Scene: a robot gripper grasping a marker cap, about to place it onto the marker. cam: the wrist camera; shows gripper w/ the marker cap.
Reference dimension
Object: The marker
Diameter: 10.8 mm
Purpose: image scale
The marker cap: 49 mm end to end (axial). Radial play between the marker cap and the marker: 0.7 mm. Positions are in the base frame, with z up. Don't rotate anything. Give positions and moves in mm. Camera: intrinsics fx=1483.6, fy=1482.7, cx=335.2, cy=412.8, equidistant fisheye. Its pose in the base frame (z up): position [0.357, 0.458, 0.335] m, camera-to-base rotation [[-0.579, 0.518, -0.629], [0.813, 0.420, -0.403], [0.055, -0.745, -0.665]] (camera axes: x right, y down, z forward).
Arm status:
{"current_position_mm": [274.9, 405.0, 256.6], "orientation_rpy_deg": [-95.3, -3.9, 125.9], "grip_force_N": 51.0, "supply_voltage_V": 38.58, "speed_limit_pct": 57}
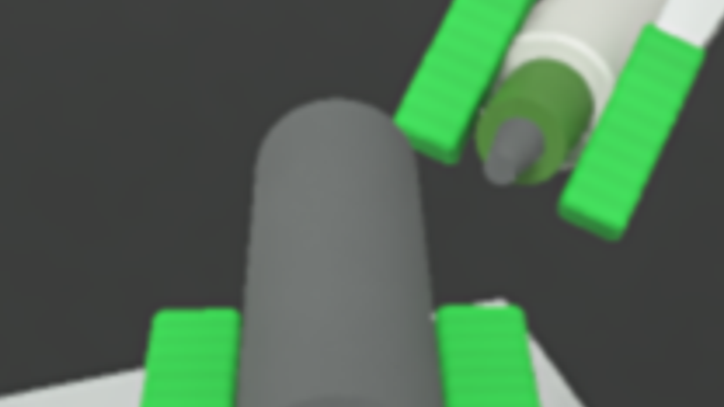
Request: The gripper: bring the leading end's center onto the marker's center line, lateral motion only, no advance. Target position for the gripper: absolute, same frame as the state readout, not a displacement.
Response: [271.1, 419.7, 258.6]
